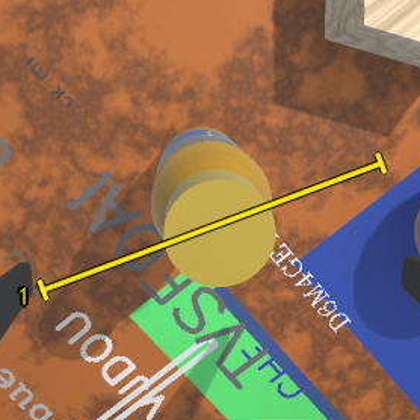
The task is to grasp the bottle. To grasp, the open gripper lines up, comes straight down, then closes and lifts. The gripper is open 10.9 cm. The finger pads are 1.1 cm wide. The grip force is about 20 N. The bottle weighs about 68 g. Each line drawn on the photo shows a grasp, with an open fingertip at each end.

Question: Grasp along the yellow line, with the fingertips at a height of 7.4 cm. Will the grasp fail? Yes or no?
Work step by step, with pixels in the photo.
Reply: Open fingertips: [43, 290] and [381, 163]
Way in: clear.
The fingers overlap it by 2.2 cm from their tips.
Width at the pads: 3.2 cm
Once gripped, the pads press on it about 25° from head-on.
Weight: about 68 g
Center of mass: [206, 188], 0.5 cm horizontally from the middle of where it's gripped
The pads can hold that.
Answer: No
